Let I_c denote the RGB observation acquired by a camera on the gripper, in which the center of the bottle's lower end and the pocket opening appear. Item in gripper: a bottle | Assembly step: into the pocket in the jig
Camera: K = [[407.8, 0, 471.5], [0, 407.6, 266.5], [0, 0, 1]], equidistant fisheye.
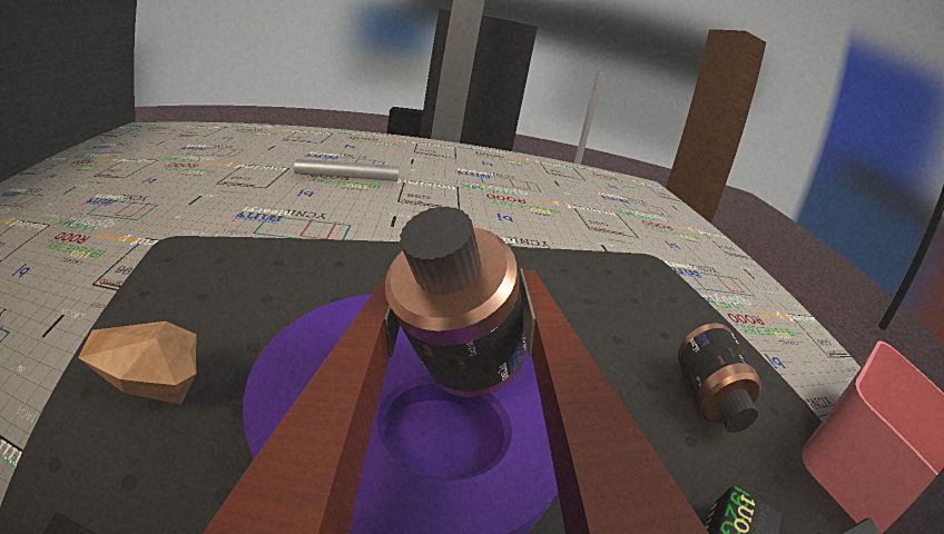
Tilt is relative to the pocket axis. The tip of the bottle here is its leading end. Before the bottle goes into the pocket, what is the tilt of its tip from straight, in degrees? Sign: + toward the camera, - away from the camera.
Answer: -23°
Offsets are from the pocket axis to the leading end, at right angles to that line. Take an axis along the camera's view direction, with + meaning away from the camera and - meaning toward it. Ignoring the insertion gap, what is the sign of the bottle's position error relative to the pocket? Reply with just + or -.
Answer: +
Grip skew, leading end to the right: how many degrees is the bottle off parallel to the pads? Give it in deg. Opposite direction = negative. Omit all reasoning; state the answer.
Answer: 10
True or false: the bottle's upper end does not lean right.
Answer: true
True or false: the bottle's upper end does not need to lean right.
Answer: false
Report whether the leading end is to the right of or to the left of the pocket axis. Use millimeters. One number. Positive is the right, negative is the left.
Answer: 4
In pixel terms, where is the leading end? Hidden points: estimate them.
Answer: (475, 352)
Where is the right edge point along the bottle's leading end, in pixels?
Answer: (519, 355)
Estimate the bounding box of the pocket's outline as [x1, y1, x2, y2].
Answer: [384, 379, 505, 474]
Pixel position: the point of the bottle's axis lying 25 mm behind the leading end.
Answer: (460, 306)
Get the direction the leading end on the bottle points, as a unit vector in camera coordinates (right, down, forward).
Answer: [0.17, 0.65, 0.74]
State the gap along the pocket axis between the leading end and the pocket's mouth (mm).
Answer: 16
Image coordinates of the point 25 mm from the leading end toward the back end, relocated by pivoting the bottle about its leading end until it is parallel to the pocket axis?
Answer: (491, 285)
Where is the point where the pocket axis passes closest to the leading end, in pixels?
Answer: (452, 387)
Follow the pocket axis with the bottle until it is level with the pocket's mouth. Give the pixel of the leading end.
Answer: (467, 387)
